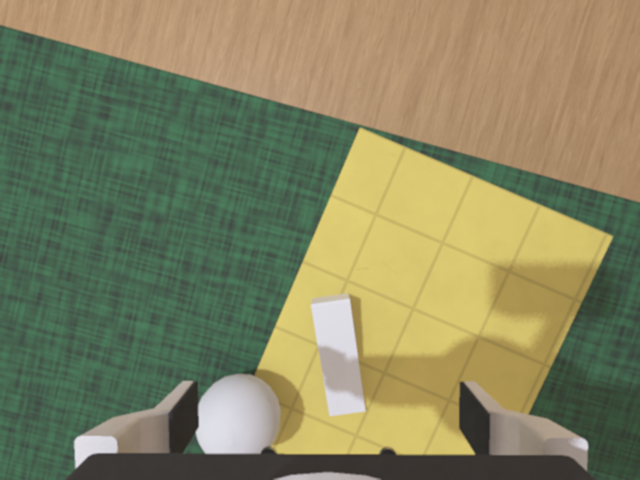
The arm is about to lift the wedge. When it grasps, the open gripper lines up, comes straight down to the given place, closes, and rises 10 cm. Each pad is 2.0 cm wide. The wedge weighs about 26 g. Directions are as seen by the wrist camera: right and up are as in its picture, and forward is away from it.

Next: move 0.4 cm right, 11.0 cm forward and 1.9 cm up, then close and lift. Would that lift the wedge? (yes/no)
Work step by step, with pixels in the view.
Open fingertips: [252, 312] and [409, 312]
Their height above the table: 2.4 cm
Way in: clear.
Between the pads: nothing. They close 0.4 cm short of it.
Answer: no

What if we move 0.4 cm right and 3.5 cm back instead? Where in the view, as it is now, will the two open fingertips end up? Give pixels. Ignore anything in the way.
[178, 447] and [508, 448]

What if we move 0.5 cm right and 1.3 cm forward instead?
[218, 392] and [460, 393]
